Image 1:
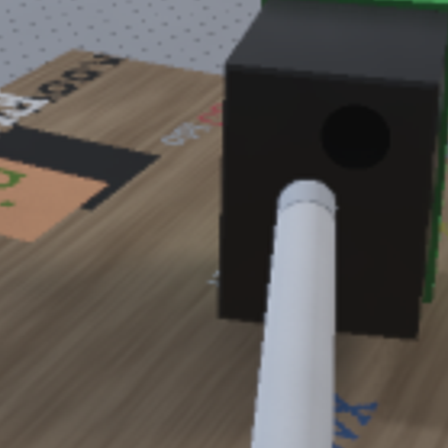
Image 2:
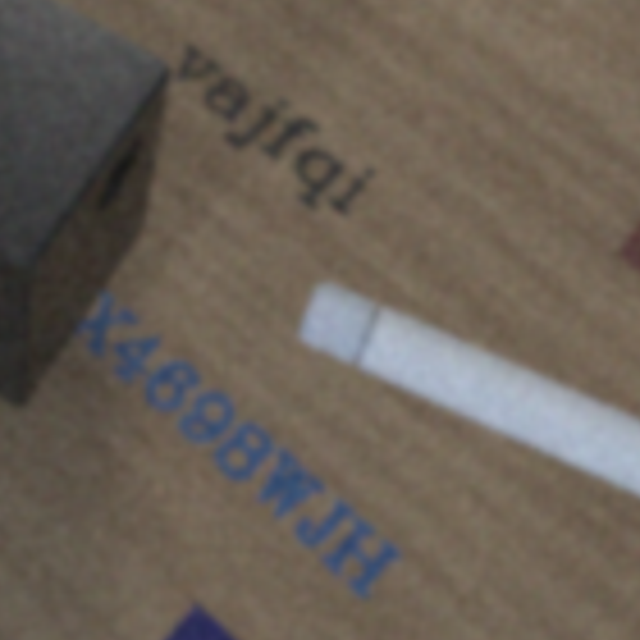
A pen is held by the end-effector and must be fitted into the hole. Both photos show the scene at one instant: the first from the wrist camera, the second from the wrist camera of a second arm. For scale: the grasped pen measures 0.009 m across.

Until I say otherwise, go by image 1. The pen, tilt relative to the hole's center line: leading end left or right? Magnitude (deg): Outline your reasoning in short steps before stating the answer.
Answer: Leading end at (307, 203)
50 mm back along its center line: (296, 374)
If it were straight, that would be at (247, 367)
The difference has a component of 49.1 px right
At about 8.2 px/mm, that's 49.1 / 8.2 = 6.0 mm
Its back end leans asin(6.0 / 50) = 7° that way, so its leading end points left
Answer: 7° left
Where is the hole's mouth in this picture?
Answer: (355, 137)
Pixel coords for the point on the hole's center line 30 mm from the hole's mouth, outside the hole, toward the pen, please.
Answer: (334, 205)
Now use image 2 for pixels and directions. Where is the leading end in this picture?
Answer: (308, 308)
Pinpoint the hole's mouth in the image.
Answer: (119, 175)
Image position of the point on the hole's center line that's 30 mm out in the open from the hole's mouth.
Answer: (299, 279)
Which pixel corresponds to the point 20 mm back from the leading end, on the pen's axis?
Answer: (445, 370)
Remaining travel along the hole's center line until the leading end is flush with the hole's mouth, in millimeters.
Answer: 33.3 mm
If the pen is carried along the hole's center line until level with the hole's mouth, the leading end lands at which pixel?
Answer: (105, 191)
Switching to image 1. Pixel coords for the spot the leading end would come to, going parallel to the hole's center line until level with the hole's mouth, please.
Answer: (334, 128)
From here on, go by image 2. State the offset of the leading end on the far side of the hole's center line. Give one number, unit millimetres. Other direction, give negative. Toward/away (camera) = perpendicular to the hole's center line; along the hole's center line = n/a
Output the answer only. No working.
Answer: -3.1
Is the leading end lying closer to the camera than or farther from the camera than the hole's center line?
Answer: Closer
